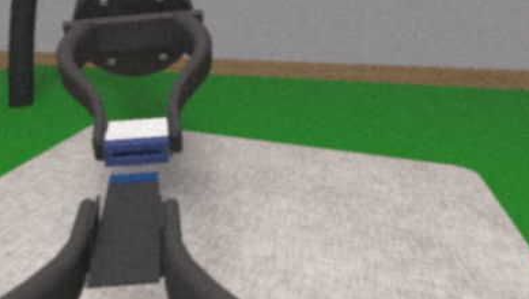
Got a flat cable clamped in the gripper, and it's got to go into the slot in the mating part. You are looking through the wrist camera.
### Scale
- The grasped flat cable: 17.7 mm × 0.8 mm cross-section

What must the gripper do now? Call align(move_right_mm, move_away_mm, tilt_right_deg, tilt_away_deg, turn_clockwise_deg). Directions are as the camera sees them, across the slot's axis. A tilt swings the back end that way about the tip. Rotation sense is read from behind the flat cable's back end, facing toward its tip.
align(0.0, 0.1, 0, 0, 0)
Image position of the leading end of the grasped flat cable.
x=134, y=168
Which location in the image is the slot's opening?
x=136, y=154
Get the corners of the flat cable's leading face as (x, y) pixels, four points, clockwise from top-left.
x=111, y=169, x=158, y=165, x=158, y=167, x=111, y=171
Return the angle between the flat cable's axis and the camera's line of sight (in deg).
28°
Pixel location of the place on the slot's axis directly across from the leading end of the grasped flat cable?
x=134, y=168
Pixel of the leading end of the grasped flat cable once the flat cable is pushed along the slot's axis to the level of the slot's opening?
x=136, y=153
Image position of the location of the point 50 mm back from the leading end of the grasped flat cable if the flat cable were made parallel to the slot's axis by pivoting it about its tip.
x=124, y=272
